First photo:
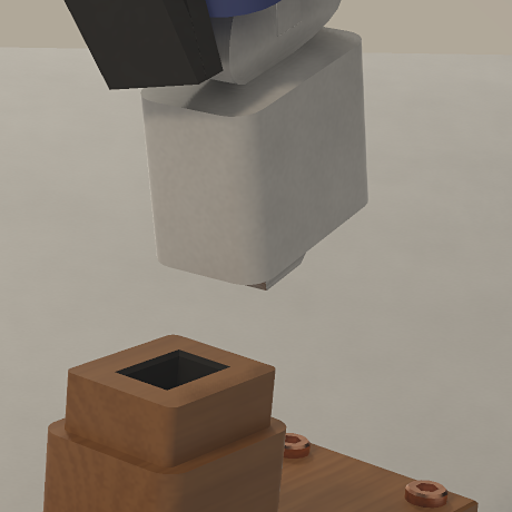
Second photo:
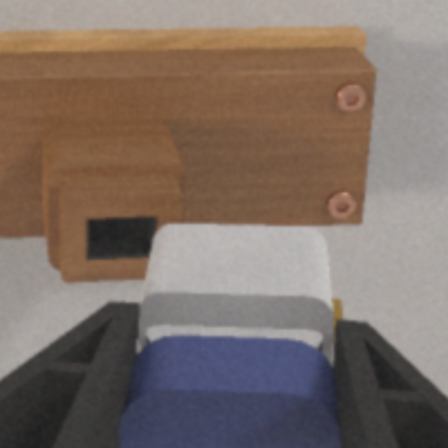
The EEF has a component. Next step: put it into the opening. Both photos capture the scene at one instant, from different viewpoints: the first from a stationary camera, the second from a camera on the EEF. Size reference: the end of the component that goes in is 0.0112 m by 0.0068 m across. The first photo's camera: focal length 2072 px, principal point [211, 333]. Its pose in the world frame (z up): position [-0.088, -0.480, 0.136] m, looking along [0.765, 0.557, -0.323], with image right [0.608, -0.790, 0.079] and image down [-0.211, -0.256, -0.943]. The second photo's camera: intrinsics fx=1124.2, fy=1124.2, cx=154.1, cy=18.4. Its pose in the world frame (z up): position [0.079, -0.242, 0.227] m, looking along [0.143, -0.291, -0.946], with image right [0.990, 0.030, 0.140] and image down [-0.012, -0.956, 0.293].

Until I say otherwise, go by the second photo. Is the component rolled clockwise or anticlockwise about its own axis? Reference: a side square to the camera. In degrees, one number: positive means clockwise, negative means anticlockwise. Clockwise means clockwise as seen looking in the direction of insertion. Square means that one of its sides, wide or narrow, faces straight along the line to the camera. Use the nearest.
-3
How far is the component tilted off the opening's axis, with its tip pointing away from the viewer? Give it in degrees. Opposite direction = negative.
5
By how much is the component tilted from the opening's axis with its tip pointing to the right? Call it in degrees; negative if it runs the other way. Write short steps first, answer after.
Tip at [240, 251]
50 mm back along its center line: [230, 436]
If it were straight, that would be at [322, 440]
The difference has a component of 86.8 px to the left
At about 7.72 px/mm, that's 86.8 / 7.72 = 11.2 mm
Its rear end leans asin(11.2 / 50) = 13° that way, so its tip points to the right
Answer: 13
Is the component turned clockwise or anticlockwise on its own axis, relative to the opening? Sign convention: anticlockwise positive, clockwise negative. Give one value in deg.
3
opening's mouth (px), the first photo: [173, 369]
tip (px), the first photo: [267, 273]
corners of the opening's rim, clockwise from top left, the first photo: [121, 372], [179, 351], [224, 366], [166, 387]
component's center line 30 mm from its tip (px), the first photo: [252, 54]
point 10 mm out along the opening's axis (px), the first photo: [179, 291]
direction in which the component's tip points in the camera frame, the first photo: [0.08, 0.87, 0.49]
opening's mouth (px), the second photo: [121, 238]
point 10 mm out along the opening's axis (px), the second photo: [128, 266]
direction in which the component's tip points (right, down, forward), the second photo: [0.10, -0.28, 0.95]
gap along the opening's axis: 8.2 mm
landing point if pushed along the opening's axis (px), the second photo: [230, 229]
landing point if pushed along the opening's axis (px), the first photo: [262, 333]
